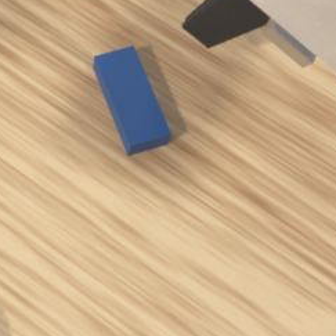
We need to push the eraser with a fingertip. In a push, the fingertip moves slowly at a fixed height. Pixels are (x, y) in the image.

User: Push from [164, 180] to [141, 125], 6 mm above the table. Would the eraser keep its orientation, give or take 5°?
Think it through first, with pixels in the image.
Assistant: In the image, it goes mostly up.
The center of mass is at [130, 100].
The push's line passes through the center of mass.
Pushing up, through the center of mass, slides it with almost no turn.
Answer: Yes
